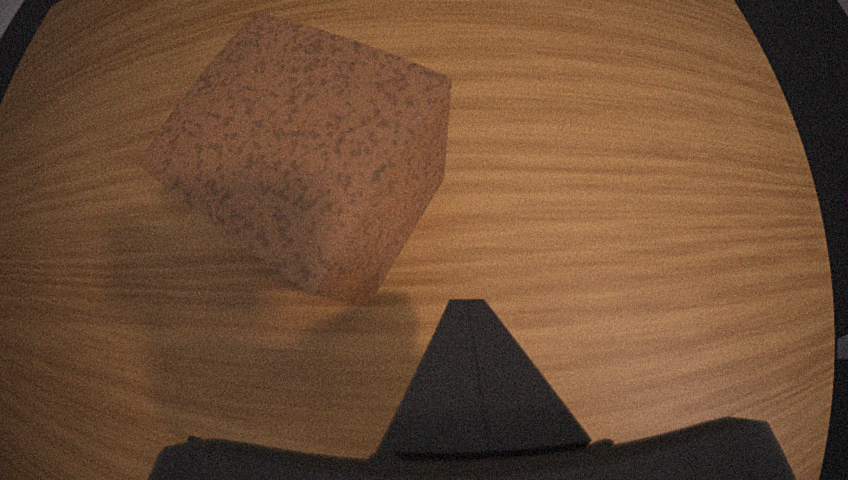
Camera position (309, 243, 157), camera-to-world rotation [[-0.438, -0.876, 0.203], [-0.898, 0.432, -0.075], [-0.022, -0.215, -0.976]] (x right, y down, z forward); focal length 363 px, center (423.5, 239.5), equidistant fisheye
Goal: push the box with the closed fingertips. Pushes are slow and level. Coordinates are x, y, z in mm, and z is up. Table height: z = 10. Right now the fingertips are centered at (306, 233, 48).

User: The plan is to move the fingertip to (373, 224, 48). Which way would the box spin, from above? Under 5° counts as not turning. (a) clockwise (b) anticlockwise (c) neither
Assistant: b

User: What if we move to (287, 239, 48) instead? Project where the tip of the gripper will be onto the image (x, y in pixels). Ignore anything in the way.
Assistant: (476, 377)

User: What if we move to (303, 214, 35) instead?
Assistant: (515, 295)

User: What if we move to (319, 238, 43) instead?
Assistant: (432, 282)

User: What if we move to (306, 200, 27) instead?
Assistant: (540, 272)

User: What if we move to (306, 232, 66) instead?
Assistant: (478, 309)

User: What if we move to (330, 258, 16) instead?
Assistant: (374, 287)
